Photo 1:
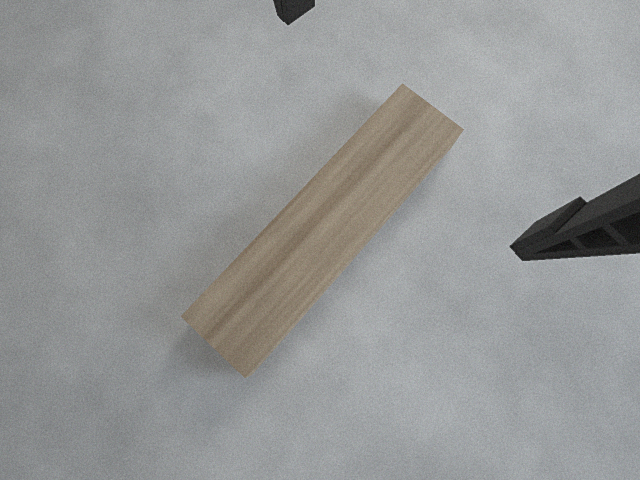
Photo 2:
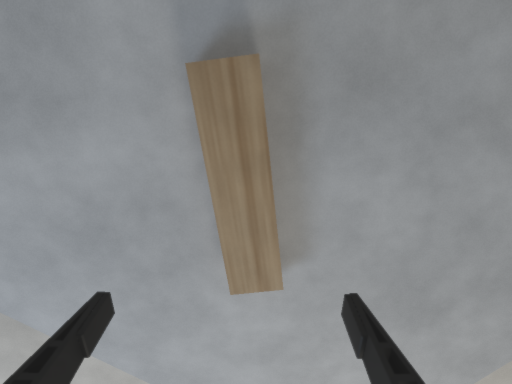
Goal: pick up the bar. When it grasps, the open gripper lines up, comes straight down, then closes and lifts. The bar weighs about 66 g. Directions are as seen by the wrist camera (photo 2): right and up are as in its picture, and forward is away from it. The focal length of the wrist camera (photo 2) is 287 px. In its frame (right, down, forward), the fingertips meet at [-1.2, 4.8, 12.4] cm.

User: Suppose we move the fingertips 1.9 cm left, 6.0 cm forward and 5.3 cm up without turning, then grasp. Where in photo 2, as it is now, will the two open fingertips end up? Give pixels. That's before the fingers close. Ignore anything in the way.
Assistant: [130, 183] and [285, 185]

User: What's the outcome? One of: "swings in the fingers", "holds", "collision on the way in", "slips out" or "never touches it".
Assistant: holds

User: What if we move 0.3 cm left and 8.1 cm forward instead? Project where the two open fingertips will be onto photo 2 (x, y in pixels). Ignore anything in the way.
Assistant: [165, 258] and [303, 259]

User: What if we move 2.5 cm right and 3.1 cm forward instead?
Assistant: [189, 280] and [371, 281]

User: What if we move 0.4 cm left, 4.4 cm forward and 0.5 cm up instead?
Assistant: [144, 265] and [313, 266]
